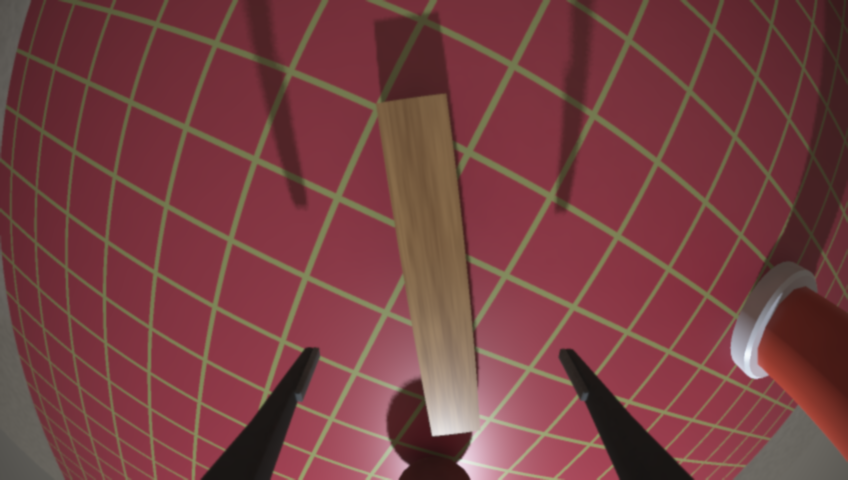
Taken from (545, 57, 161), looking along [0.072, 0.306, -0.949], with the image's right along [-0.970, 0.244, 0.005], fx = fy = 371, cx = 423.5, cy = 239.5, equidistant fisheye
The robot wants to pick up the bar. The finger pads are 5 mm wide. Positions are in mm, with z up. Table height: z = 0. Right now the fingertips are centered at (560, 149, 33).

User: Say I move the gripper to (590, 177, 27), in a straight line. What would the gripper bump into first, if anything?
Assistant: Nothing

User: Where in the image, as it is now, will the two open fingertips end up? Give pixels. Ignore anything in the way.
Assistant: (290, 396) and (499, 403)

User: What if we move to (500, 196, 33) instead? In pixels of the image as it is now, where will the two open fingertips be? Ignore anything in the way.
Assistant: (478, 405) and (662, 386)
